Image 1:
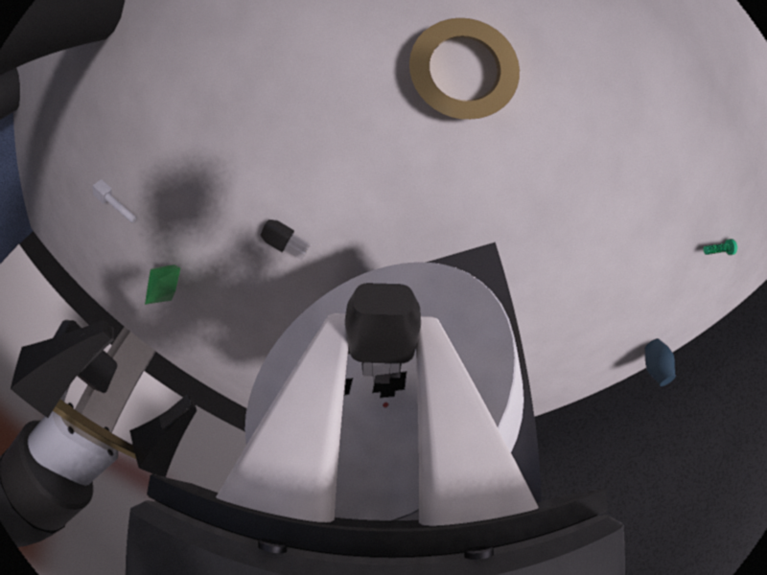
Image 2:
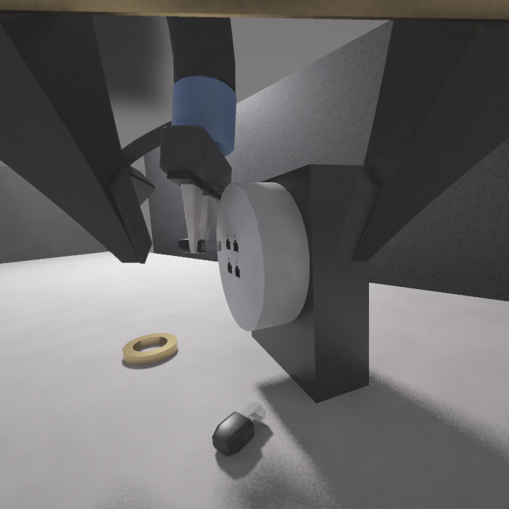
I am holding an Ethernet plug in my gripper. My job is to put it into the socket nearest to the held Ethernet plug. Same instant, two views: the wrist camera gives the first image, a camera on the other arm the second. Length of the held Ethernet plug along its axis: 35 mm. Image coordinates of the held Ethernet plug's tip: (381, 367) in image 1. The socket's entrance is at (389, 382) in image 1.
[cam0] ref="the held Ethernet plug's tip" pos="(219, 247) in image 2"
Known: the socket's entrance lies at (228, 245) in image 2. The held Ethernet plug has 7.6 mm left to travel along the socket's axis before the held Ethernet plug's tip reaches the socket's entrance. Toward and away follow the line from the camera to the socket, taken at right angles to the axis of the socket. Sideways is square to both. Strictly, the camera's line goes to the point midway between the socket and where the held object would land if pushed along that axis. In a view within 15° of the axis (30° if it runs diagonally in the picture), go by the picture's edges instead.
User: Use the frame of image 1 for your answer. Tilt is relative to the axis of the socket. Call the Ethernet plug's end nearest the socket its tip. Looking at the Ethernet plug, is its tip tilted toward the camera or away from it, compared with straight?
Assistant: away
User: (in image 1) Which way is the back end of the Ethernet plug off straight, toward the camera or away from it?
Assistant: Toward the camera, by 24°.
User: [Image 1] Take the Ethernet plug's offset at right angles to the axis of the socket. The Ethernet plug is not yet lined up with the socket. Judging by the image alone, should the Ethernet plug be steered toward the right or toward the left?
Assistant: Toward the left
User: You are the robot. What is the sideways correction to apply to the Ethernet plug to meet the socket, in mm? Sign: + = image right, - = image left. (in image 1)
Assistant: -1.3 mm
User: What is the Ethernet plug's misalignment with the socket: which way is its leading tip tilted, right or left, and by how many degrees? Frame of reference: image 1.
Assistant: Left, 17 degrees
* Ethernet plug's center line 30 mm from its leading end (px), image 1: (383, 312)
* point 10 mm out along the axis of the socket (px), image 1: (375, 367)
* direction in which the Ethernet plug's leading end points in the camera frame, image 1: [-0.03, 0.67, 0.74]
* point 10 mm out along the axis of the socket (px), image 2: (217, 246)
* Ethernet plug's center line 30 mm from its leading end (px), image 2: (186, 245)
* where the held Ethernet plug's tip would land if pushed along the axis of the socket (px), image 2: (228, 246)
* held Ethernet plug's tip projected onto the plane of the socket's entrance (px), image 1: (391, 378)
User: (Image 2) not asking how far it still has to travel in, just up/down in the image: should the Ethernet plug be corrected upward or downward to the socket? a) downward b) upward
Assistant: b
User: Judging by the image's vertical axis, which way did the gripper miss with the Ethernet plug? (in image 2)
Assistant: Down
